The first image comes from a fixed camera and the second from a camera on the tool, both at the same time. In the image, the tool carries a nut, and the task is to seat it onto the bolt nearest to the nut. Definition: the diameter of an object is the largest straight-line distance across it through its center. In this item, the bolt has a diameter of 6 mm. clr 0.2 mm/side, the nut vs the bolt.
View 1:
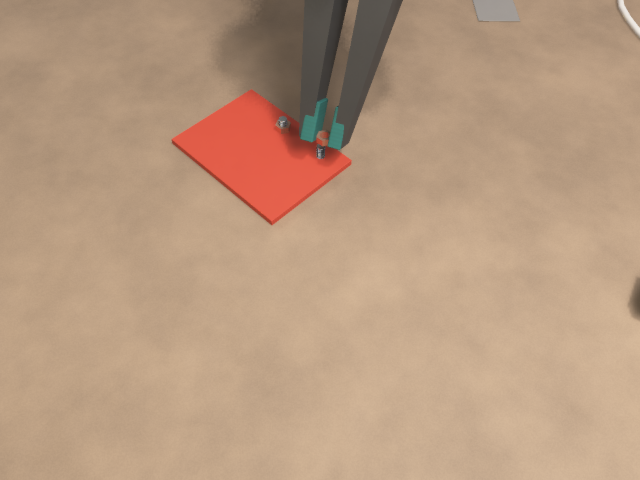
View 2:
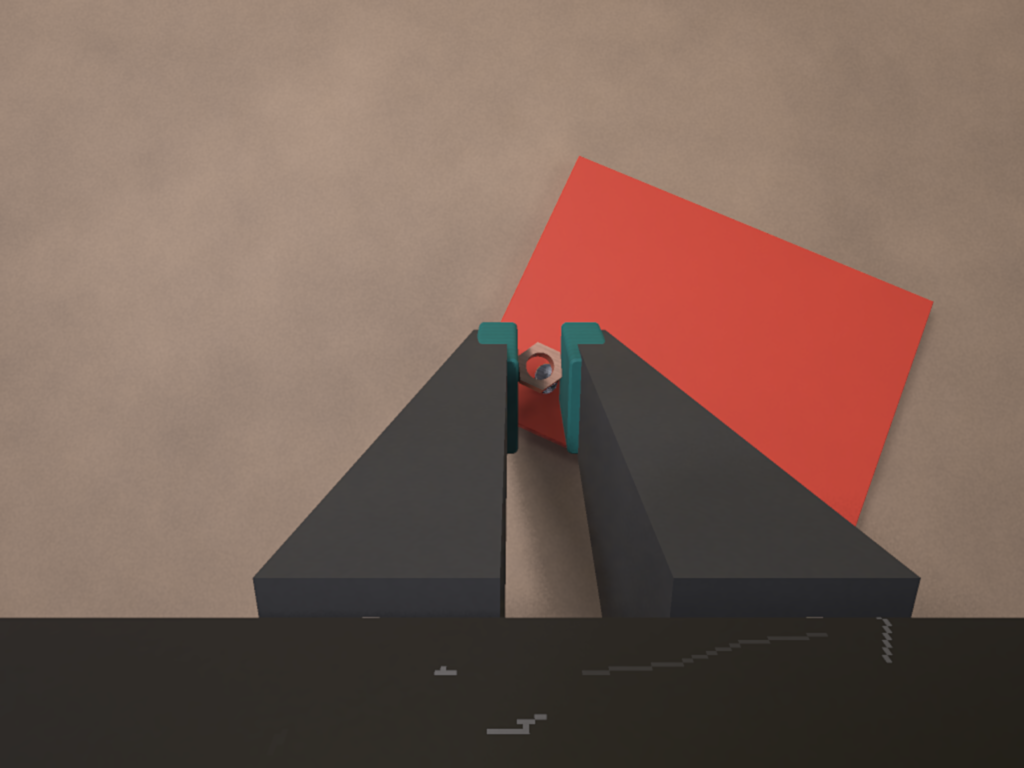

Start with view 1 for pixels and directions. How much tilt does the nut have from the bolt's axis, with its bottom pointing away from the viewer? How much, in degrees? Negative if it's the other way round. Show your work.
If it were straight, the nut would be seen about 45° from end-on
It's seen about 48° from end-on
Its top leans 48 - 45 = 3° away from the viewer, so its bottom points toward the viewer
Answer: -3
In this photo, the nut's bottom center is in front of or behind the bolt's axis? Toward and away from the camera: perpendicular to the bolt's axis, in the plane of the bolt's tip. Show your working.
Bottom at (324, 141), bolt at (320, 146)
Gap along the axis ≈ 5.6 mm
Pushed straight on, it lands at (324, 147)
Its miss has a component of 0.9 px toward the viewer
Scale that way ≈ 1.08 px/mm
Offset = 0.9 / 1.08 = 0.8 mm
Answer: in front
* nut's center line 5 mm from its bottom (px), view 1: (324, 135)
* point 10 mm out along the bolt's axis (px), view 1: (321, 135)
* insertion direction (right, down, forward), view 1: [-0.02, 0.58, 0.81]
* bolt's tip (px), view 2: (547, 374)
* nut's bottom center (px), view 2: (537, 370)
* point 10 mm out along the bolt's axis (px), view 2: (549, 366)
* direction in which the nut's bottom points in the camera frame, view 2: [-0.07, 0.17, 0.98]
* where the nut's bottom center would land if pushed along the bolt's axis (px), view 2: (537, 374)
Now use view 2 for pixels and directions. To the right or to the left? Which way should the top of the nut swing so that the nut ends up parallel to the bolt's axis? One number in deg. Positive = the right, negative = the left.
-4
